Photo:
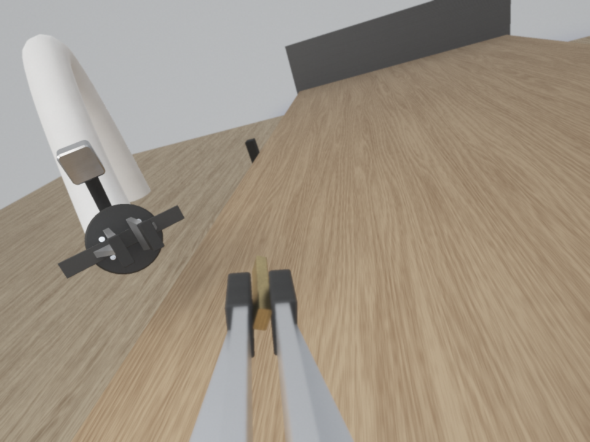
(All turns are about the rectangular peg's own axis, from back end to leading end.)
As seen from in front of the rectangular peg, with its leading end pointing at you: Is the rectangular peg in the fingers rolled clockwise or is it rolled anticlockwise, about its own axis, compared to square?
anticlockwise
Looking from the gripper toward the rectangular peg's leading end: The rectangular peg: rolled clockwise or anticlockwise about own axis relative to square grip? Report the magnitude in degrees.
17° clockwise
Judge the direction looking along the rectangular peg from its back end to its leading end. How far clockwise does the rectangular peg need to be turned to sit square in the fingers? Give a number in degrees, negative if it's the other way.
-17
